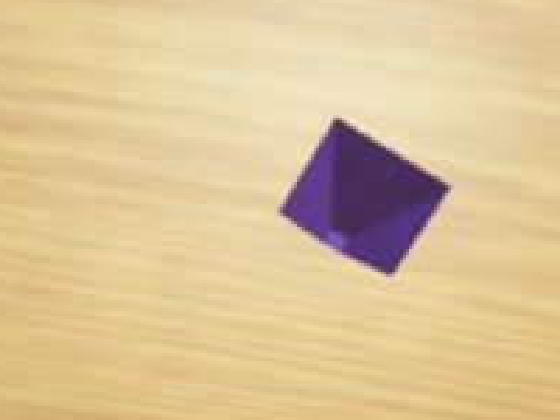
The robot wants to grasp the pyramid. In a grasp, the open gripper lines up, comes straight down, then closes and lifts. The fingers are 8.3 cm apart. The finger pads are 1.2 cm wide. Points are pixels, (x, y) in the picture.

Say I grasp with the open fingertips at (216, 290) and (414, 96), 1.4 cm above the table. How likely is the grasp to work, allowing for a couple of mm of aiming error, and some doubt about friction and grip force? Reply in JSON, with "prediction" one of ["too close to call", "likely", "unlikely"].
{"prediction": "too close to call"}
